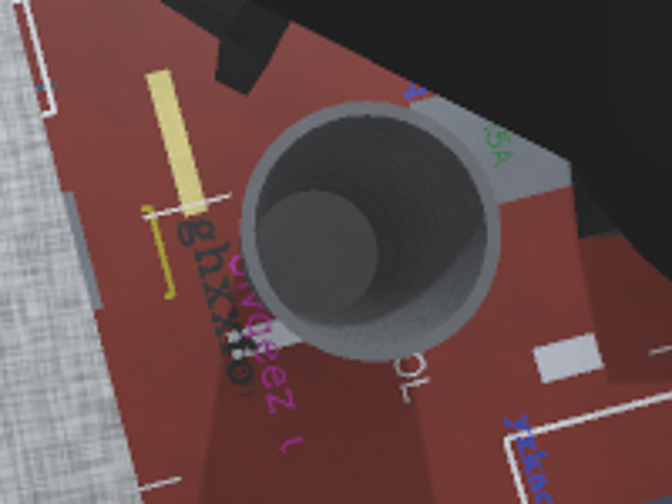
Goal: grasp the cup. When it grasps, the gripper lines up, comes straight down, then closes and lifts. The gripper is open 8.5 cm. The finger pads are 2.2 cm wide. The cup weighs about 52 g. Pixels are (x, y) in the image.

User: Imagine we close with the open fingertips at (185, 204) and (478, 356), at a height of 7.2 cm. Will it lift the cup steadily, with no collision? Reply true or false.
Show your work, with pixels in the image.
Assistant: Way in: clear.
The fingers overlap it by 1.8 cm from their tips.
Width at the pads: 6.3 cm
Once gripped, the pads press on it head-on.
Weight: about 52 g
Center of mass: (337, 243), 1.5 cm horizontally from the middle of where it's gripped
The pads can hold that.
Answer: true
